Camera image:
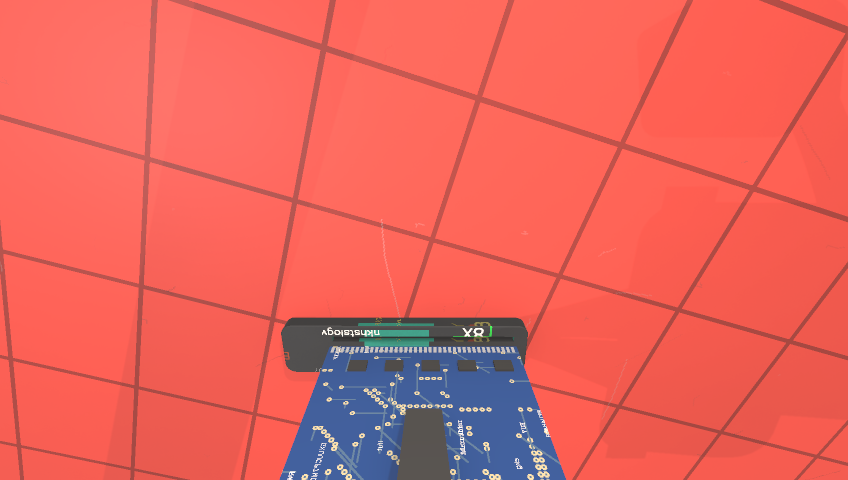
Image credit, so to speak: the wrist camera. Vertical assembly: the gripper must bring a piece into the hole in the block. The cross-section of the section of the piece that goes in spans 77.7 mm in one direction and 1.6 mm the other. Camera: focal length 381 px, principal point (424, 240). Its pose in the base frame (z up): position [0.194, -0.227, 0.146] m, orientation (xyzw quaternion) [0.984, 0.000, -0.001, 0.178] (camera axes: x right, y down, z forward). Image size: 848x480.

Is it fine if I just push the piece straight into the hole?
Yes. It's lined up and straight, so push it straight in.

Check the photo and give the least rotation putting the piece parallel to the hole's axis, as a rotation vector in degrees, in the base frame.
[0, 0, 0]

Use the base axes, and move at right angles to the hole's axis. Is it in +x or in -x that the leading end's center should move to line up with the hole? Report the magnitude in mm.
0.0 mm

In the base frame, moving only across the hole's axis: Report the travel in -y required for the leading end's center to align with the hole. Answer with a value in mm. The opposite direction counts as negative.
-0.1

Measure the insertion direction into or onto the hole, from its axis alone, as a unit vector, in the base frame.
[0.00, 0.00, -1.00]

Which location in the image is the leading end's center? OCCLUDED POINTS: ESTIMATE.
(423, 347)

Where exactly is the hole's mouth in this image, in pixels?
(423, 339)

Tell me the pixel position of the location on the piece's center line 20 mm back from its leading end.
(423, 381)

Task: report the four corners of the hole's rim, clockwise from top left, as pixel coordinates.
(334, 336), (512, 336), (511, 341), (334, 341)

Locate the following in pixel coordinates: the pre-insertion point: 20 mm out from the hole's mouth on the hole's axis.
(423, 370)

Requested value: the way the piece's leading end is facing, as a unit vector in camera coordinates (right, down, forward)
[0.00, -0.35, 0.94]

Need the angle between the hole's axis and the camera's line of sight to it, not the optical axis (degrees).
35

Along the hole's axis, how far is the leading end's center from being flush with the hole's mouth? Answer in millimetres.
6.2 mm

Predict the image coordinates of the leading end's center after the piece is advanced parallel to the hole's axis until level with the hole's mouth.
(423, 339)

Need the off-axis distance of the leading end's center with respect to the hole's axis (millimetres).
0.1
